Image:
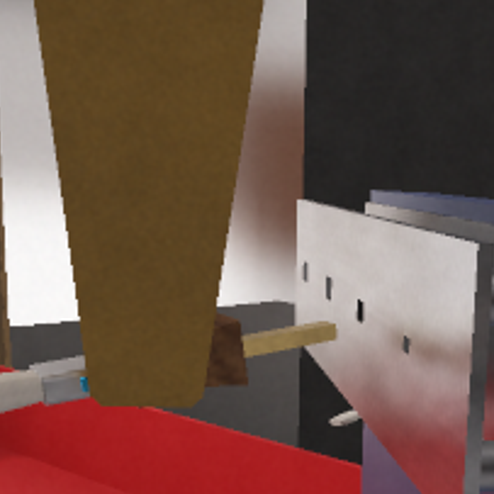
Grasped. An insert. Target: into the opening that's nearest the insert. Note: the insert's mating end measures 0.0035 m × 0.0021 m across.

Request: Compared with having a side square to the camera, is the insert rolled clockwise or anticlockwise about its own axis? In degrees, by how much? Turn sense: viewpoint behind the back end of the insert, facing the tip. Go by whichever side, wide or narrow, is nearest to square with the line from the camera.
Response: Can't tell exactly from this view: somewhere between 26 degrees clockwise and 17 degrees anticlockwise. A closer look or another angle would help.
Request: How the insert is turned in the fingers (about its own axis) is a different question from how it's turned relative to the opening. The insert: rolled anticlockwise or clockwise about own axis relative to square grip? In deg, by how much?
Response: Can't tell exactly from this view: somewhere between 9 degrees clockwise and 34 degrees anticlockwise. A closer look or another angle would help.
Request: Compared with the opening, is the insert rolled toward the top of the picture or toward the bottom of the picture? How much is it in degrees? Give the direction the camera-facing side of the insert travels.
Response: Unclear from this view: somewhere between 13 degrees up and 29 degrees down. A closer look or another angle would help.
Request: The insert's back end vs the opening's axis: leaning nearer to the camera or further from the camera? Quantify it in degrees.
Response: 15 degrees nearer
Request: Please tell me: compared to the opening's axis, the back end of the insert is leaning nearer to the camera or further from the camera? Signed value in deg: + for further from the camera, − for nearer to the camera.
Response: -15
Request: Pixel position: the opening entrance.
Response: (360, 311)
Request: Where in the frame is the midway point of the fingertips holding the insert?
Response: (148, 390)
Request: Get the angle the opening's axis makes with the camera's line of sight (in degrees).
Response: 79
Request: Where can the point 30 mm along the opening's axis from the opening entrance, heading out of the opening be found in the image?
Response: (131, 308)
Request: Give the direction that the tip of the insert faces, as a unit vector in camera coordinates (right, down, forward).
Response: [0.85, -0.21, 0.48]
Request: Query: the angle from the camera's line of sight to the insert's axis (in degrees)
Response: 66
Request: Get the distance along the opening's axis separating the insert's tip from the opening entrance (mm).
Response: 4.6
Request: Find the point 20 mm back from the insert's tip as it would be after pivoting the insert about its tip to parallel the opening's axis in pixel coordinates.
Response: (176, 328)
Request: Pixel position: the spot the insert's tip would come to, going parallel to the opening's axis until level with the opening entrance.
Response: (364, 330)
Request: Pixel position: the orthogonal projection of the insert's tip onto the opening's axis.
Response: (327, 310)
